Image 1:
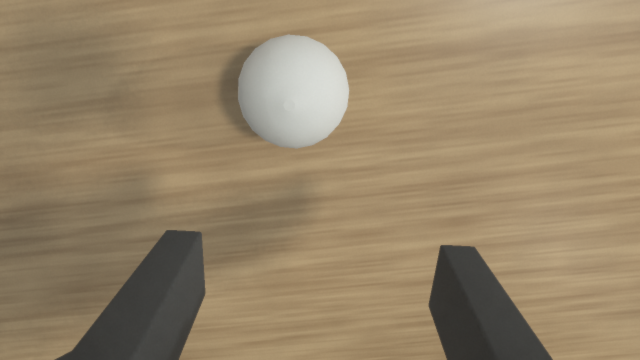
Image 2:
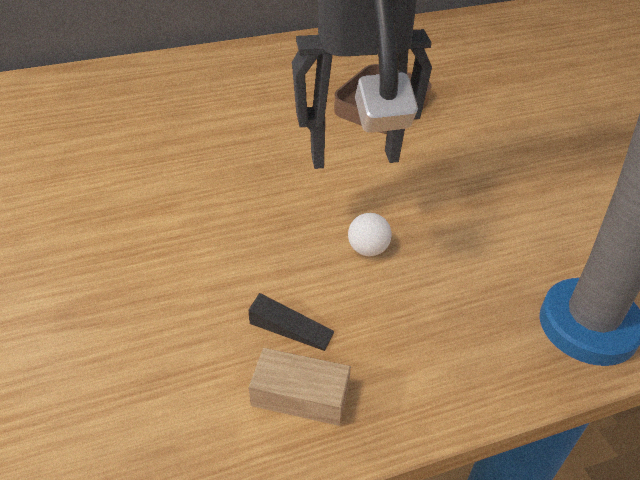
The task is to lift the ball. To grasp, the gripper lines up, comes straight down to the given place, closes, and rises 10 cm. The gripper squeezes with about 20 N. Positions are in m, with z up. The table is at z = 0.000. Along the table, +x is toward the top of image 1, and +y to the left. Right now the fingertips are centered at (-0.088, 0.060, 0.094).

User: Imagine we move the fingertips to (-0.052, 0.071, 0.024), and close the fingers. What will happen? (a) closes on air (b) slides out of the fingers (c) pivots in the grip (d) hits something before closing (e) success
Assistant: e
